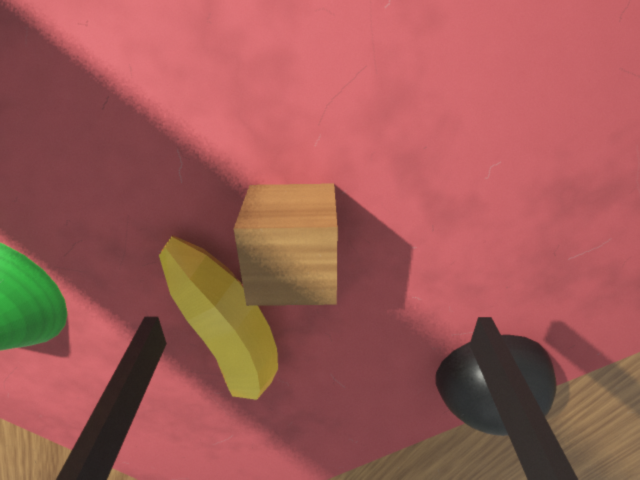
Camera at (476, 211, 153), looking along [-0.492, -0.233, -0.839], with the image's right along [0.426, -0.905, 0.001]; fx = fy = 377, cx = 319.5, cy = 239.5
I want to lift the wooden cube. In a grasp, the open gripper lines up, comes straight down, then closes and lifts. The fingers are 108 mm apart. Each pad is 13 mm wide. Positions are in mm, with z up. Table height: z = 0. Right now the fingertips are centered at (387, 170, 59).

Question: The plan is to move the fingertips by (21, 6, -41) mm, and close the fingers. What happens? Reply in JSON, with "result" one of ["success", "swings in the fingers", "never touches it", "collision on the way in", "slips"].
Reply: {"result": "success"}

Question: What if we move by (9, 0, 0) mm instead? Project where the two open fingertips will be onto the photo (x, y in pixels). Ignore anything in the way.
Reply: (169, 310) and (489, 311)

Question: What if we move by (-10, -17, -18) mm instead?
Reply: (215, 323) and (476, 324)

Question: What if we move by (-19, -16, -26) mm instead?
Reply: (211, 323) and (455, 323)

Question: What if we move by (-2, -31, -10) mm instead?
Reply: (251, 336) and (525, 336)

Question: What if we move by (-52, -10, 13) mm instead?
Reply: (149, 446) and (423, 446)

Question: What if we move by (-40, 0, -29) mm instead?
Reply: (166, 336) and (398, 336)

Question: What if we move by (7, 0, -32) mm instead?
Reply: (194, 259) and (455, 260)
